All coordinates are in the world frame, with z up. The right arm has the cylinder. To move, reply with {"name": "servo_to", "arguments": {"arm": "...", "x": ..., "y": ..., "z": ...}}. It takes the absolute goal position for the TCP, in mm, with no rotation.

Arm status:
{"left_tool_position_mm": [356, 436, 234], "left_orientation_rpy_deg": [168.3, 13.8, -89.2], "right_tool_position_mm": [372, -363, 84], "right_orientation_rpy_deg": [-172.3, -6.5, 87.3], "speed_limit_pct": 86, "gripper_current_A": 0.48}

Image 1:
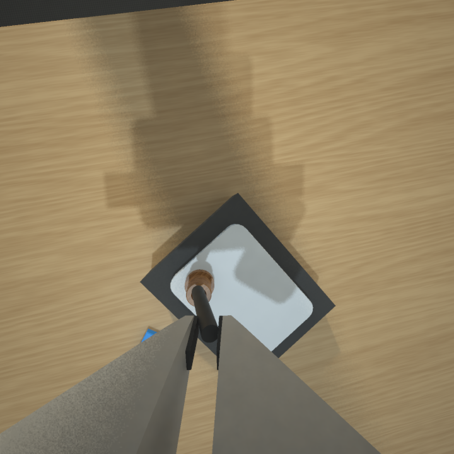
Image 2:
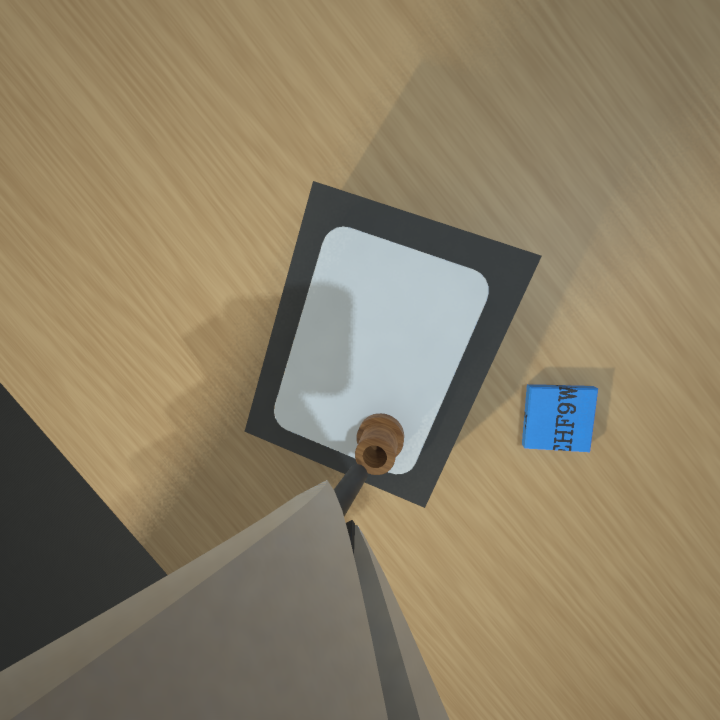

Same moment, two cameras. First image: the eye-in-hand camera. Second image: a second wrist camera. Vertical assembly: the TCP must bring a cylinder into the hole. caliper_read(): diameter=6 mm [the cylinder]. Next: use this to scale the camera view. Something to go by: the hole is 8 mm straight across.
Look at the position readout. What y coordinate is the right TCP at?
-363 mm
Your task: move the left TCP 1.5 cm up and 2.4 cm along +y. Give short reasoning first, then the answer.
Now at [356, 436, 234]
Move by [0, 24, 15]
x: 356 + 0 = 356
y: 436 + 24 = 460
z: 234 + 15 = 249
So: {"name": "servo_to", "arguments": {"arm": "left", "x": 356, "y": 460, "z": 249}}
